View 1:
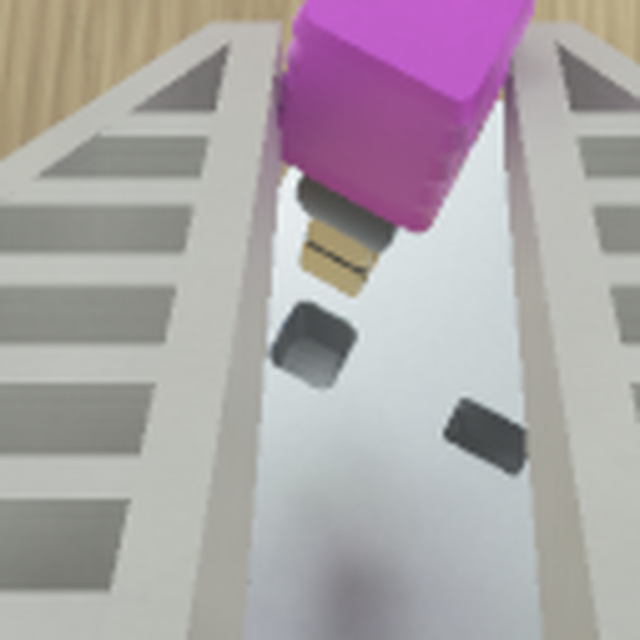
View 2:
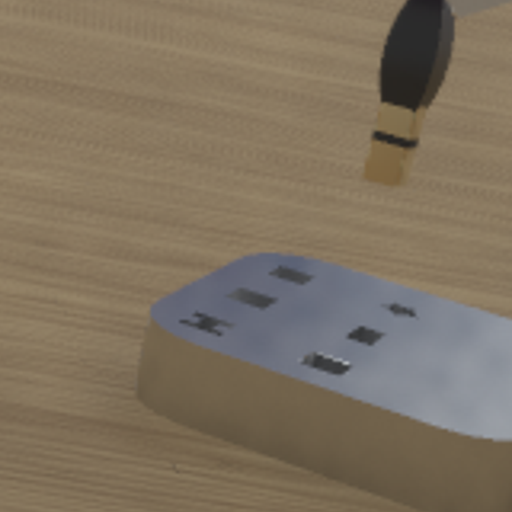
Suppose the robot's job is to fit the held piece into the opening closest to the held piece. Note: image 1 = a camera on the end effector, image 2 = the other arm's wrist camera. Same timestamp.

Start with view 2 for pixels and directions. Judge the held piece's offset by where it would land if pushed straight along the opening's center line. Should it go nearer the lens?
Yes
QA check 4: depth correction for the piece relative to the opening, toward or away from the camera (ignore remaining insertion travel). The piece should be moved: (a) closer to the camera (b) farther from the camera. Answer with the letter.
a
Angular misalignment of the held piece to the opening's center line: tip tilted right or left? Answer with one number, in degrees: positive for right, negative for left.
-2
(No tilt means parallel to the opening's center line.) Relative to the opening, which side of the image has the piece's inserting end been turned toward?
Left
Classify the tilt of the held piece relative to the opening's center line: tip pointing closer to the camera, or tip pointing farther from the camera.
closer
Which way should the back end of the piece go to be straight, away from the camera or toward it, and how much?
Toward the camera, 5 degrees.
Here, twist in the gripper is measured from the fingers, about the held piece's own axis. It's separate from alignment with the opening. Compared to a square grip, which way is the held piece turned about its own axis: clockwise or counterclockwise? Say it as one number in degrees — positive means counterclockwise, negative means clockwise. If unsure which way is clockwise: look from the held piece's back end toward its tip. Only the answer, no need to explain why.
-27
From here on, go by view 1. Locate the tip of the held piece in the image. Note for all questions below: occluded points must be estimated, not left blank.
(341, 254)
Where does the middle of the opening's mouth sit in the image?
(313, 343)
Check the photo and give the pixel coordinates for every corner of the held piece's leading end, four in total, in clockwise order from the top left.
(327, 207), (388, 241), (356, 302), (294, 267)
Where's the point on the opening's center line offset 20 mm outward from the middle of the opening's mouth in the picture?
(315, 255)
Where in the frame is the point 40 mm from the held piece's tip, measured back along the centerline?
(407, 42)
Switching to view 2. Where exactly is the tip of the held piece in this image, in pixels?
(384, 181)
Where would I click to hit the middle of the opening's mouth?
(326, 363)
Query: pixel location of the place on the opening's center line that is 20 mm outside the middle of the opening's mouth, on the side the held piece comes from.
(356, 229)
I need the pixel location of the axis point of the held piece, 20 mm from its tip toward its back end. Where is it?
(420, 41)
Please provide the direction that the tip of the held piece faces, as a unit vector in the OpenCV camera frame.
[-0.23, 0.96, 0.18]
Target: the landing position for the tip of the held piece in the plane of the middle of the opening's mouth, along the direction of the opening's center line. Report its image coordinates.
(343, 361)
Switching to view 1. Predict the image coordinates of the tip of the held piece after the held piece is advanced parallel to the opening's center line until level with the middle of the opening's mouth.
(335, 374)
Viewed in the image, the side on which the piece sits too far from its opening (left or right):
Right
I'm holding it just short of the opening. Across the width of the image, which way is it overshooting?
To the right.
